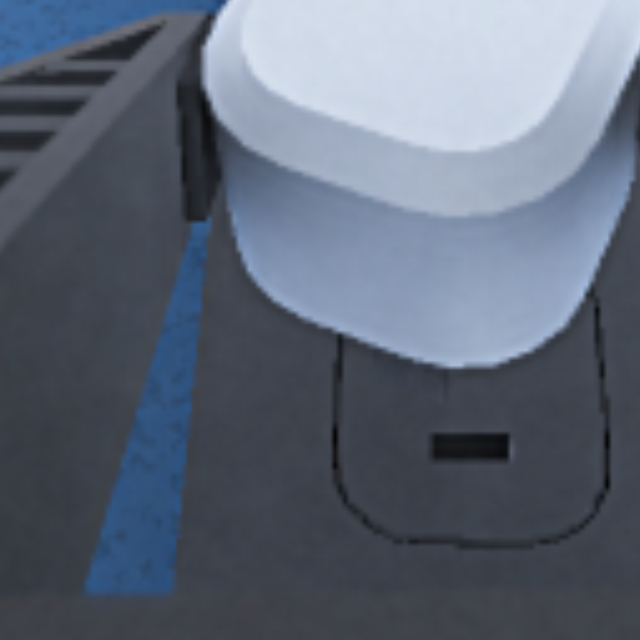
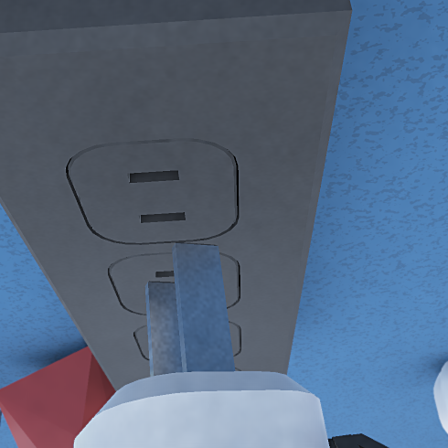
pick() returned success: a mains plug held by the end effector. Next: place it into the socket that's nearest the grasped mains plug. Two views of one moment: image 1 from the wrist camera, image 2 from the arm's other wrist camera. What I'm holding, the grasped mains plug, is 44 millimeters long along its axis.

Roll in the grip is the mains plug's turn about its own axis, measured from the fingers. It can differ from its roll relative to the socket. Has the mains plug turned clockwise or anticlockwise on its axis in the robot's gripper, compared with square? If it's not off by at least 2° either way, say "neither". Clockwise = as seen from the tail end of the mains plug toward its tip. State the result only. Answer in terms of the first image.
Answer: Clockwise

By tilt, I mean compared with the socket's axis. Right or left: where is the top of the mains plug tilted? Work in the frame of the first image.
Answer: left

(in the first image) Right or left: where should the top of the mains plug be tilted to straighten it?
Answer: right

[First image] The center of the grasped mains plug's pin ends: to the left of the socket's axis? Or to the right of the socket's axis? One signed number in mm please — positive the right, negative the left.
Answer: -3.2

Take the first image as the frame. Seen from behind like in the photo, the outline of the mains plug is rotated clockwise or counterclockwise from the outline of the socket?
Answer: clockwise

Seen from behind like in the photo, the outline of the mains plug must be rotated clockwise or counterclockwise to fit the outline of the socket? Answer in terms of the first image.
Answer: counterclockwise

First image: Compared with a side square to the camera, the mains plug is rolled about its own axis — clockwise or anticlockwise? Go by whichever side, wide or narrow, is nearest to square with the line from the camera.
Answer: Clockwise
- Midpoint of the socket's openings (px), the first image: (470, 383)
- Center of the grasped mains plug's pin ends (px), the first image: (442, 326)
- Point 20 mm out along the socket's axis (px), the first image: (486, 270)
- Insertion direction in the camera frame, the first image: [-0.06, 0.63, 0.77]
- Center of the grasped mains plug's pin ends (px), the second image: (179, 264)
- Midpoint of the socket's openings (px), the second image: (158, 198)
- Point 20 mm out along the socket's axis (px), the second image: (157, 324)
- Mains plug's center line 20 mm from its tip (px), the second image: (193, 411)
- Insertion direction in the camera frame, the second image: [-0.05, -0.80, 0.60]
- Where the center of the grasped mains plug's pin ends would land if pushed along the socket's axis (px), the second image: (178, 195)
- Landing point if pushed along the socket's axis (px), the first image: (436, 388)
